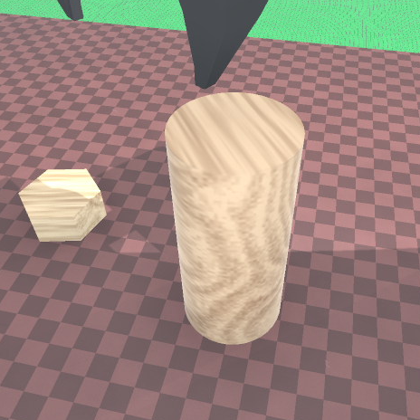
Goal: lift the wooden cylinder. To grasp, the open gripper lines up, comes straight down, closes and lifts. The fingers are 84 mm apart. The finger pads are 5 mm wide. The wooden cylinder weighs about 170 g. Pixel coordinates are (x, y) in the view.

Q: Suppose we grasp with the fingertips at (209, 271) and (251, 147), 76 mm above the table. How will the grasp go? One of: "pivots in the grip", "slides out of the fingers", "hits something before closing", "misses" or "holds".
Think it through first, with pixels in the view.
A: Way in: clear.
The fingers overlap it by 43 mm from their tips.
Width at the pads: 54 mm
Once gripped, the pads press on it head-on.
Weight: about 170 g
Center of mass: (233, 230), 2 mm horizontally from the middle of where it's gripped
The pads can hold that.
Answer: holds
